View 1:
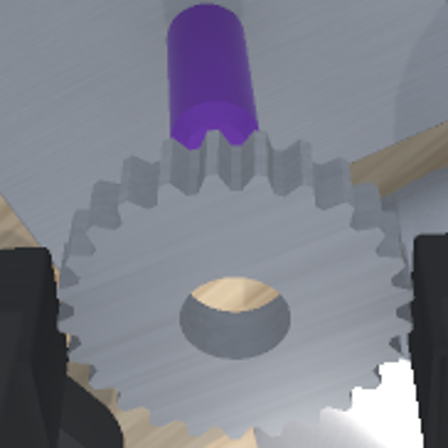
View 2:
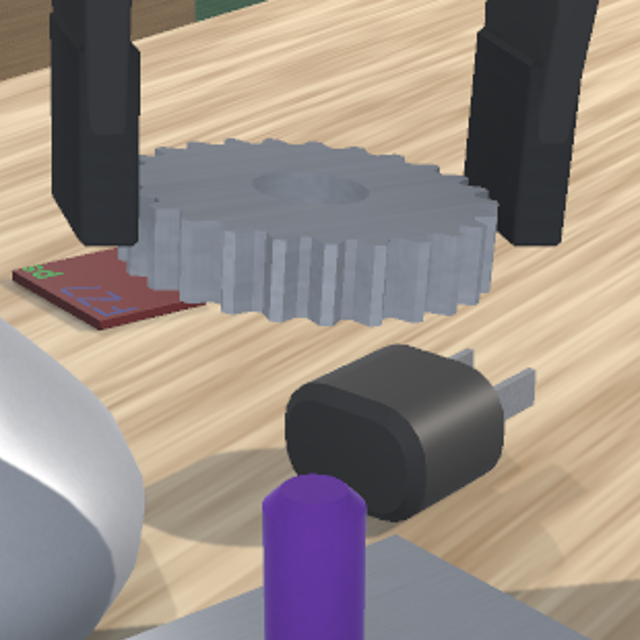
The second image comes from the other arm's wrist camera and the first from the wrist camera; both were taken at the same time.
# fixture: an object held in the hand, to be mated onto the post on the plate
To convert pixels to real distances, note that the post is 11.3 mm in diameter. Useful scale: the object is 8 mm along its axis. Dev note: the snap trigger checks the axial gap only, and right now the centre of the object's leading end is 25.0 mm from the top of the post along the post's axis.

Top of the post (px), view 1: (216, 148)
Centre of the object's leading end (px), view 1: (235, 272)
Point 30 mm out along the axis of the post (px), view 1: (231, 301)
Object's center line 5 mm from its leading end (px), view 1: (235, 302)
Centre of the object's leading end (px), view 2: (306, 264)
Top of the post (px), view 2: (314, 488)
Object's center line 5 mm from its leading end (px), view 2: (309, 214)
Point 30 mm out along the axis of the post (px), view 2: (313, 214)
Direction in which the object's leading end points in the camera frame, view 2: [-0.11, 0.85, 0.52]
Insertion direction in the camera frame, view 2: [-0.05, 0.82, 0.57]
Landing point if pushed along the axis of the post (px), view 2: (307, 489)
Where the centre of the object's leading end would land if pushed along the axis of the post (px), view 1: (221, 148)

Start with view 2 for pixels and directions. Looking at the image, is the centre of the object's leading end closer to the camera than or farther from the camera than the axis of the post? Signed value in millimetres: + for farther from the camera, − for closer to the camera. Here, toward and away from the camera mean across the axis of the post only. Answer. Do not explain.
0

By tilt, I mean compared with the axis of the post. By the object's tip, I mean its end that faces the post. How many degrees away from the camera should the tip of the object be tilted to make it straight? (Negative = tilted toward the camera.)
3°

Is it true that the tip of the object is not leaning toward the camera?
No

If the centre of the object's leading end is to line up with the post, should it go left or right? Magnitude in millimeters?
Right, 1 mm

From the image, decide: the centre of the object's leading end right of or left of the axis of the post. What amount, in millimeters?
Left, 1 mm

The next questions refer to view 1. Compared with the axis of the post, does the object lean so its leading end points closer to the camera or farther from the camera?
Closer

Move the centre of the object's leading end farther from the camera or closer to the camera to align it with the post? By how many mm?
0 mm

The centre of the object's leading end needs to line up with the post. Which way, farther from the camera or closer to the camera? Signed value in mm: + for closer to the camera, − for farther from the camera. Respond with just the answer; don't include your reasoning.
0
